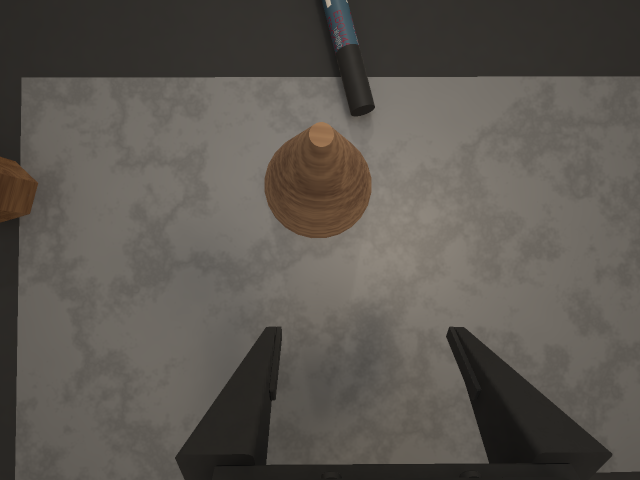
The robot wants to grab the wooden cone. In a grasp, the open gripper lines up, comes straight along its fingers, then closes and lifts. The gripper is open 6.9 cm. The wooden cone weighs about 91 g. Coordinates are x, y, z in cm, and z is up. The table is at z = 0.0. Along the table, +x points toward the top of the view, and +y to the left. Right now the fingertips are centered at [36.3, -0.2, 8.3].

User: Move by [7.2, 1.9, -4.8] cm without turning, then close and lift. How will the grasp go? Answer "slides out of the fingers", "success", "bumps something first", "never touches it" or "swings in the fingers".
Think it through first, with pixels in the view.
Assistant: Open fingertips: [256, 182] and [378, 183]
Their height above the table: 3.5 cm
Way in: clear.
The fingers overlap it by 2.5 cm from their tips.
Width at the pads: 4.7 cm
Once gripped, the pads press on it about 25° from head-on.
Weight: about 91 g
Center of mass: [318, 175]
The pads can hold that.
Answer: success

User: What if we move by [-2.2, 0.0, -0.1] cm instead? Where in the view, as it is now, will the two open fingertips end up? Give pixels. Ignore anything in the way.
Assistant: [281, 384] and [447, 384]
